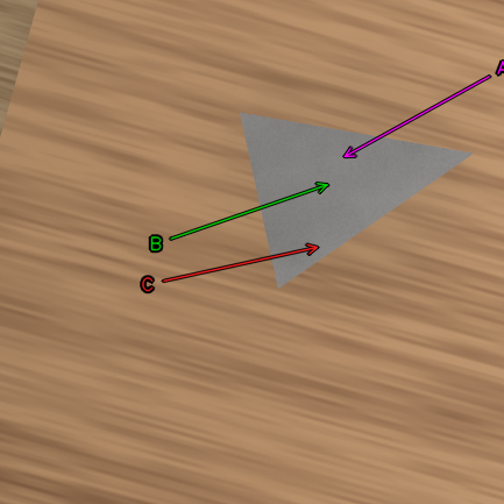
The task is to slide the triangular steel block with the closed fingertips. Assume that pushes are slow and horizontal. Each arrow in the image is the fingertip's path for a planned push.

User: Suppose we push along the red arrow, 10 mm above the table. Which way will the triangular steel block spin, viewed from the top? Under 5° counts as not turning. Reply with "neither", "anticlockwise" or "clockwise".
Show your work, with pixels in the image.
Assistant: The push goes from [163, 281] to [317, 247].
In the image, it goes mostly right.
The center of mass is at [332, 185].
The push's line passes below the center of mass.
Pushing right, below the center of mass, turns it counterclockwise.
Answer: anticlockwise
